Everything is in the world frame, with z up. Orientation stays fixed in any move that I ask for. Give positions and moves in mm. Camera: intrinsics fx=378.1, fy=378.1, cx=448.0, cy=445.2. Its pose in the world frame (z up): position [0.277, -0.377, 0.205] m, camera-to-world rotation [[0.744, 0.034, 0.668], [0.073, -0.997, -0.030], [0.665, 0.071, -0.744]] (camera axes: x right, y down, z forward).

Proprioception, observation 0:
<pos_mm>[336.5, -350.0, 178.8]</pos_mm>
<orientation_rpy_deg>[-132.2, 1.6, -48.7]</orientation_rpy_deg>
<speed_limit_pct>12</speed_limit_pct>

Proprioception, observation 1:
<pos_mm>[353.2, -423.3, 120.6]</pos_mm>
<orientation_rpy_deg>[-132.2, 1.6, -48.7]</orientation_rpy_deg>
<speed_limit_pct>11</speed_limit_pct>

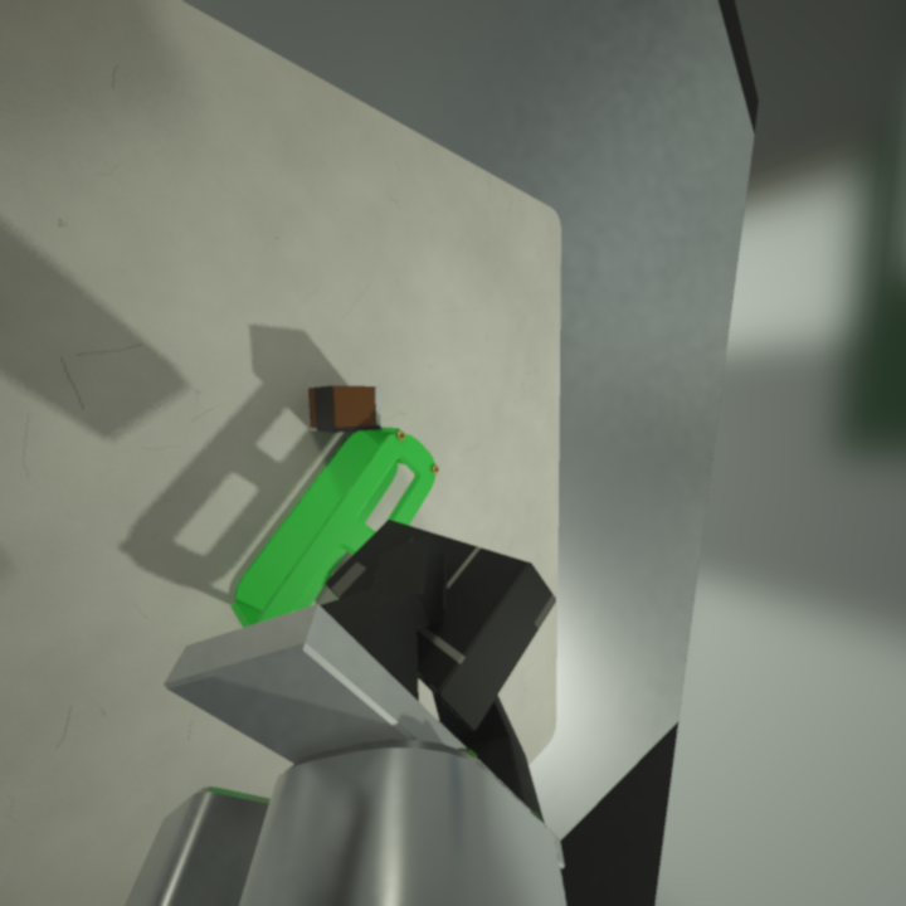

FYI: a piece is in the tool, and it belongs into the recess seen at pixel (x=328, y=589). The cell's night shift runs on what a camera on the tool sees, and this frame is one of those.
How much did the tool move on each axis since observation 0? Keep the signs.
[16.7, -73.3, -58.2]

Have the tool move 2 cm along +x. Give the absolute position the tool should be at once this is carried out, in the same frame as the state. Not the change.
[373.2, -423.3, 120.6]
